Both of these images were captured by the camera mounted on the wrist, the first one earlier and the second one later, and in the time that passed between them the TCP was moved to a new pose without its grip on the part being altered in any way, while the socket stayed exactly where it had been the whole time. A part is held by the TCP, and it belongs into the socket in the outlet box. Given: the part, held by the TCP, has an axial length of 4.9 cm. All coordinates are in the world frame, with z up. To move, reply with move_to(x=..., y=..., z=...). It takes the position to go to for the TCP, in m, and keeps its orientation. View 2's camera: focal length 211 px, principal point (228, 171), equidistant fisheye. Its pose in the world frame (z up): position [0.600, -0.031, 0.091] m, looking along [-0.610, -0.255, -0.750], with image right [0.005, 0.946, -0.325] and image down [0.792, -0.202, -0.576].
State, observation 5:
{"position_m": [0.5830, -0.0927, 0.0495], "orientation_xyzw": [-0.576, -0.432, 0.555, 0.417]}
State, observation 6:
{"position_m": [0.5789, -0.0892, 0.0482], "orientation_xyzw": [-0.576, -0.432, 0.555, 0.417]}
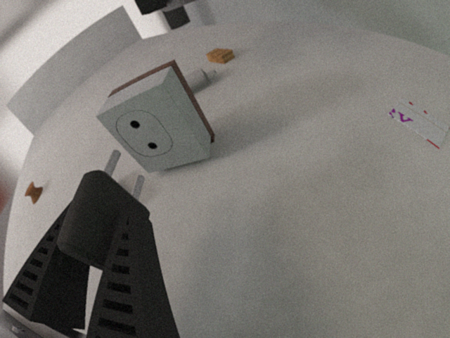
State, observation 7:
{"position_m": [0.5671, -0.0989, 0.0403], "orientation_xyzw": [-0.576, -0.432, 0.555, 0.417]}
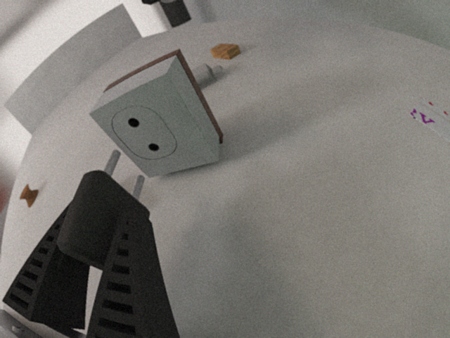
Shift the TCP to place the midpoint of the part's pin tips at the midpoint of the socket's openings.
move_to(x=0.5488, y=-0.0952, z=0.0409)

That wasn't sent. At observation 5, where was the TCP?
[0.5830, -0.0927, 0.0495]

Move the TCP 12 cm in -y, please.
move_to(x=0.5671, y=-0.2189, z=0.0403)
